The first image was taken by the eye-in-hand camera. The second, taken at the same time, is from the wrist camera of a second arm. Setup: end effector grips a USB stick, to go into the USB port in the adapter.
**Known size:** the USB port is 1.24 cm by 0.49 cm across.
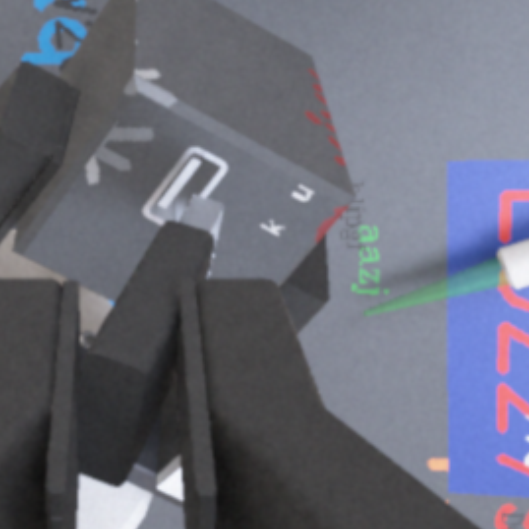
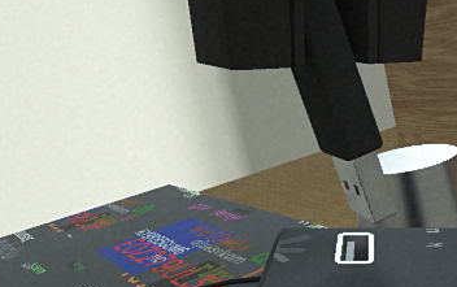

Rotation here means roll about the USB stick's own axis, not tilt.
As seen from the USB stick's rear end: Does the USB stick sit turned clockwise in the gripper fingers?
Yes
